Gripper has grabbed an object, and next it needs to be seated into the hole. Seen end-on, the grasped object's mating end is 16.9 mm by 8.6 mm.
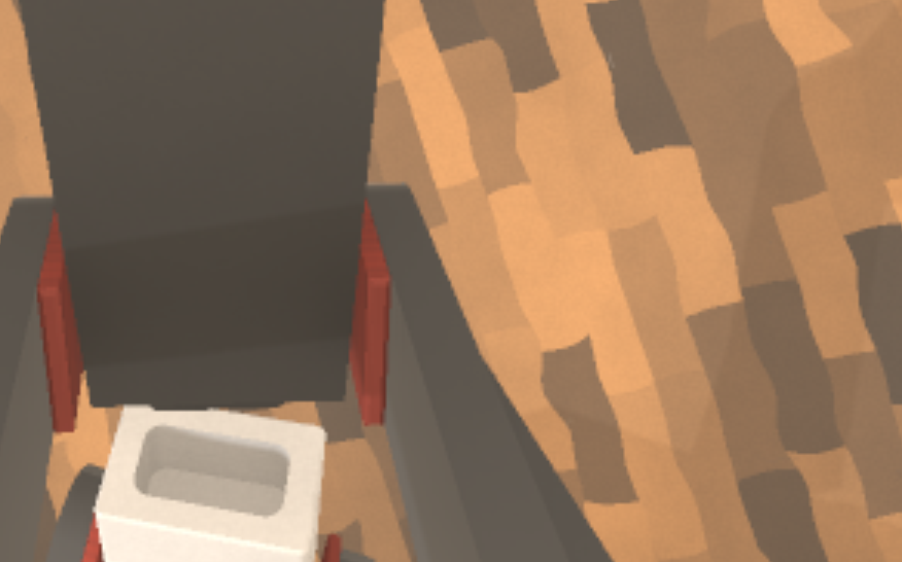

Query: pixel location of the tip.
[216, 380]
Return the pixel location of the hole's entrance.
[212, 469]
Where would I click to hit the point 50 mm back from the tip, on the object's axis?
[203, 41]
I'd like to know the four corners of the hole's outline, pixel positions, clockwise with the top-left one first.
[148, 422], [292, 446], [280, 519], [129, 492]
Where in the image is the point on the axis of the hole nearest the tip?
[209, 414]
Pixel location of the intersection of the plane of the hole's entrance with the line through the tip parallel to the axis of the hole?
[218, 435]
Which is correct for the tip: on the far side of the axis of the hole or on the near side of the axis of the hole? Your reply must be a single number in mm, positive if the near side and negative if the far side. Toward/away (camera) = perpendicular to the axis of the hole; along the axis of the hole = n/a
-4.7
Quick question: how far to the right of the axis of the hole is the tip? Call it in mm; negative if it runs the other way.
0.9
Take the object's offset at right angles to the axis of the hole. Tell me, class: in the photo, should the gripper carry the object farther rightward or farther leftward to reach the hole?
It should carry it farther leftward.
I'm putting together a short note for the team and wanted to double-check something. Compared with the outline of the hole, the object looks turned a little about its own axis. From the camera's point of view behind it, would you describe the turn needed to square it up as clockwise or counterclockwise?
Clockwise
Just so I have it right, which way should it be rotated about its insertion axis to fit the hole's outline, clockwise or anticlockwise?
Clockwise
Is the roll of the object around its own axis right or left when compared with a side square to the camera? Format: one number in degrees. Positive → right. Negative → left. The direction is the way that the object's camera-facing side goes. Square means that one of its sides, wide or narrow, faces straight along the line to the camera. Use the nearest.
0
